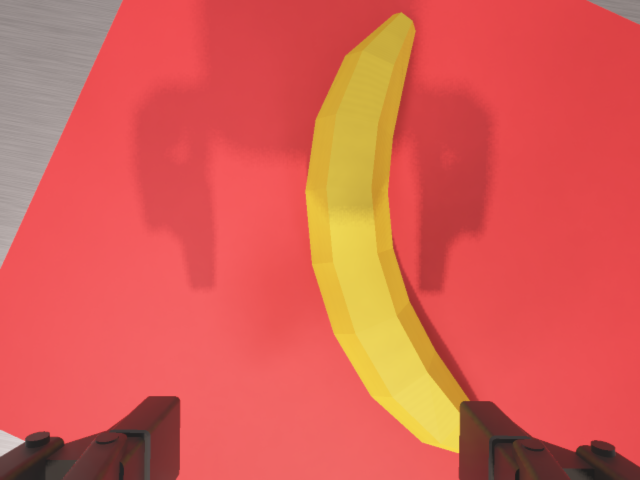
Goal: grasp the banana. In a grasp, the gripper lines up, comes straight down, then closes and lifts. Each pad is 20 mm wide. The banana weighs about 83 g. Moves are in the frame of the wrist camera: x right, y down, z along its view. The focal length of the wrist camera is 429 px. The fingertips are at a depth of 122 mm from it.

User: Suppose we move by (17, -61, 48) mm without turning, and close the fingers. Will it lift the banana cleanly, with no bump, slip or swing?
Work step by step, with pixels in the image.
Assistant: Open fingertips: (261, 228) and (461, 230)
Their height above the table: 5 mm
Way in: clear.
The fingers overlap it by 22 mm from their tips.
Width at the pads: 32 mm
Once gripped, the pads press on it head-on.
Weight: about 83 g
Center of mass: (376, 251), 10 mm horizontally from the middle of where it's gripped
The pads can hold that.
Answer: Yes.

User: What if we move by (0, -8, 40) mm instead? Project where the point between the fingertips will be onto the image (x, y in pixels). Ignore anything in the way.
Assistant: (319, 368)

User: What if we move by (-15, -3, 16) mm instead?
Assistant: (274, 406)

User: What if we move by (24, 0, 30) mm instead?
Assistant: (387, 399)
